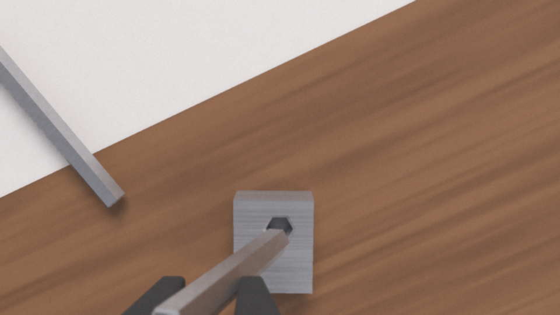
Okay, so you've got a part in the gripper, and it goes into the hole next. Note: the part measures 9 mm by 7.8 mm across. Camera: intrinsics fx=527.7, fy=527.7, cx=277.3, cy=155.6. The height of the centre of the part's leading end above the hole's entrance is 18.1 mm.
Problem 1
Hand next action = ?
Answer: Swing the part's tail end 15° right and 4° farther from the camera, pivoting on its leading end. Move the part 0.8 mm right and 1.7 mm farther from the camera. Then guide it straight in.
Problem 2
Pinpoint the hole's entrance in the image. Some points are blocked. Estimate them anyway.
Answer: (279, 229)
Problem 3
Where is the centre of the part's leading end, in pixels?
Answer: (276, 241)
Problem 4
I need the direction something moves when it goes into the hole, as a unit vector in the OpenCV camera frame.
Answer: [0.02, -0.15, 0.99]
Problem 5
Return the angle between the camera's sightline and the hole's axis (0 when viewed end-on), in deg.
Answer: 17
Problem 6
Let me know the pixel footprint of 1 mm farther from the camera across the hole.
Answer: 2.8
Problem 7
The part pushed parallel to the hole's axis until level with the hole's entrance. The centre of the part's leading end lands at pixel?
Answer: (277, 224)
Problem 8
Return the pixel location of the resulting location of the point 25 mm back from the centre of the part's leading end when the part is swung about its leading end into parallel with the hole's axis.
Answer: (274, 269)
